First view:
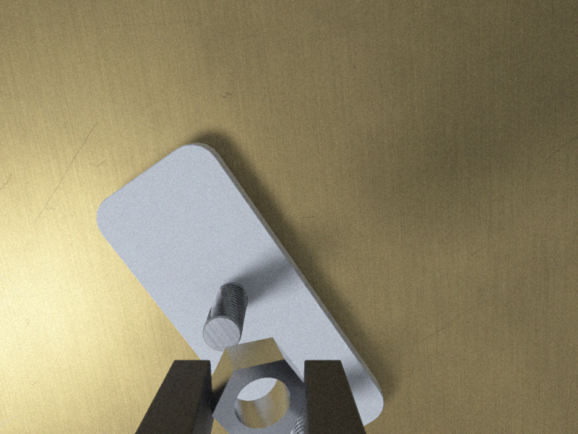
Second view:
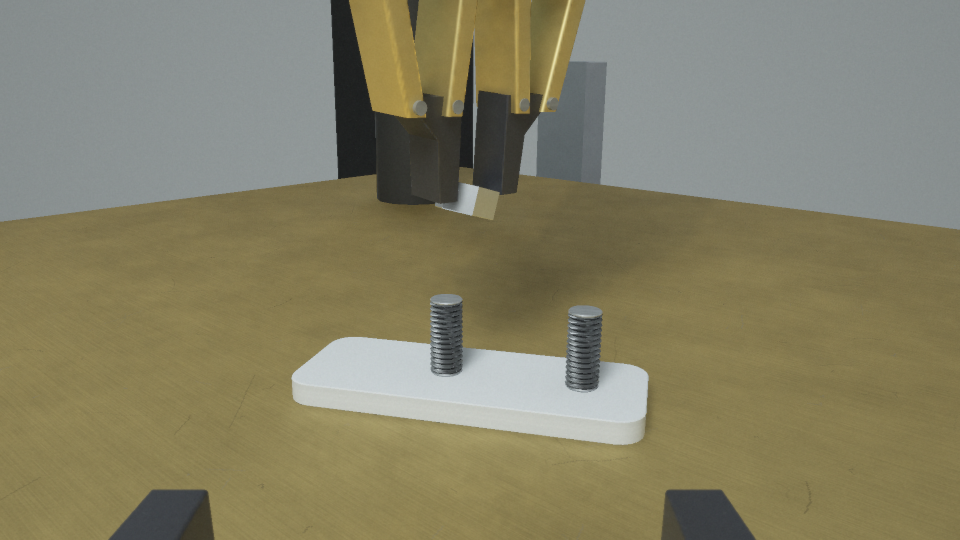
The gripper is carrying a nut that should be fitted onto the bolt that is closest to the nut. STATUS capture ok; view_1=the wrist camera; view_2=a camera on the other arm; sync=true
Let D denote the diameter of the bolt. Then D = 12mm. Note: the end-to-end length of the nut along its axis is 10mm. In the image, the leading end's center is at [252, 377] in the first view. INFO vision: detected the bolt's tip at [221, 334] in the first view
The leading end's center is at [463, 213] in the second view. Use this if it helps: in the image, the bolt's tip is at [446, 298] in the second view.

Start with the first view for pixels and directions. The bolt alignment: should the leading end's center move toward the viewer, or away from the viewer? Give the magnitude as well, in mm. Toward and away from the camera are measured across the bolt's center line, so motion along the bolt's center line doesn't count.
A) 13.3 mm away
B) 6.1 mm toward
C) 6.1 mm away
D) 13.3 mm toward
C
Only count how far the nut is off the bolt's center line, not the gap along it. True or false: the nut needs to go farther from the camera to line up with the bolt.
True
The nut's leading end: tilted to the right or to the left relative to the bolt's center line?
Left
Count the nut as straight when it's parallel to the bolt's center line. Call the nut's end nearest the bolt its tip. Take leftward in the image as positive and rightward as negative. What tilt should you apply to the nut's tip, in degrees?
-16°
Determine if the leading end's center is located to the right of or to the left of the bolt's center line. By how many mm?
Right, 10.3 mm
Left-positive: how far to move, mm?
10.3 mm
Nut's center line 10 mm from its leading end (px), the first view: [262, 402]
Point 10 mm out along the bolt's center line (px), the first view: [216, 351]
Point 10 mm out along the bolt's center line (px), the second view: [446, 271]
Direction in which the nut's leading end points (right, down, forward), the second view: [-0.23, 0.97, 0.08]
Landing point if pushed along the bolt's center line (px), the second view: [463, 289]
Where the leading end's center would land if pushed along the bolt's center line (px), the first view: [259, 322]
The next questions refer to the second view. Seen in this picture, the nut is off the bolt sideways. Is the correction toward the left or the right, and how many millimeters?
Toward the left, 6.1 mm
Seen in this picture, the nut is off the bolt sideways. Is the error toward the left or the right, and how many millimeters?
Toward the right, 6.1 mm
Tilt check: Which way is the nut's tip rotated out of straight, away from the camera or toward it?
The tip is rotated 10° toward the camera.
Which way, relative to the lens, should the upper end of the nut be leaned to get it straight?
Toward the lens
